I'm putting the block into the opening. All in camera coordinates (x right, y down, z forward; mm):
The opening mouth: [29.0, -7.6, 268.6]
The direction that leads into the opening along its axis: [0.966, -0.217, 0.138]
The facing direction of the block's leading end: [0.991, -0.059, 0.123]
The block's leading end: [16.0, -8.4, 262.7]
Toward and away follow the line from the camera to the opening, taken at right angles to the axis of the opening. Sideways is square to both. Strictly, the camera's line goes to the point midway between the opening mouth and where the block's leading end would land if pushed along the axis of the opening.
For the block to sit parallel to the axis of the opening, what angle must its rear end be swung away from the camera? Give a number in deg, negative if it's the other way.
-1
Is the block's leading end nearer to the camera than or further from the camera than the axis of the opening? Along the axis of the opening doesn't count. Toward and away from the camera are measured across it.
Nearer
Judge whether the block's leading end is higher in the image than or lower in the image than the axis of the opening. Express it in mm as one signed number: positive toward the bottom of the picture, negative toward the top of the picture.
-4
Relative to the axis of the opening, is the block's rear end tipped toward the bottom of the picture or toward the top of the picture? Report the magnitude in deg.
9° up
